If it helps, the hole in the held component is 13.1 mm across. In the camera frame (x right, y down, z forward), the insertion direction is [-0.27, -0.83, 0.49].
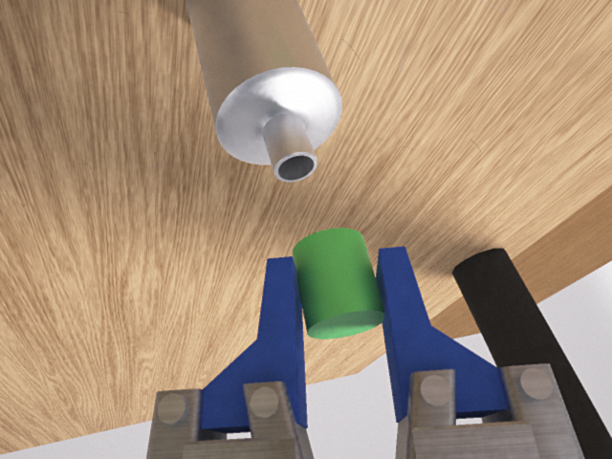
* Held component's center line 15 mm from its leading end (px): (343, 311)
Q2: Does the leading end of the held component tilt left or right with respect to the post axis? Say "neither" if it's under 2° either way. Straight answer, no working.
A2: Right
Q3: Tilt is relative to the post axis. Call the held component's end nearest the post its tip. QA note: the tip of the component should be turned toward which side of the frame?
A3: Left
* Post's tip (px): (296, 168)
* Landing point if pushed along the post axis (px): (292, 145)
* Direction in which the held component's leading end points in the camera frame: [-0.18, -0.85, 0.50]
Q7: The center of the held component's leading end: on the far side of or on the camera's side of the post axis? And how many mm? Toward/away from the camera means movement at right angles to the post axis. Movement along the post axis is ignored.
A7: Camera's side, 9.5 mm
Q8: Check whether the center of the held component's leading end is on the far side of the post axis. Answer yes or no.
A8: No
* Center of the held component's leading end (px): (327, 246)
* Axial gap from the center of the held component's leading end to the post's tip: 30.0 mm
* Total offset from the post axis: 9.5 mm
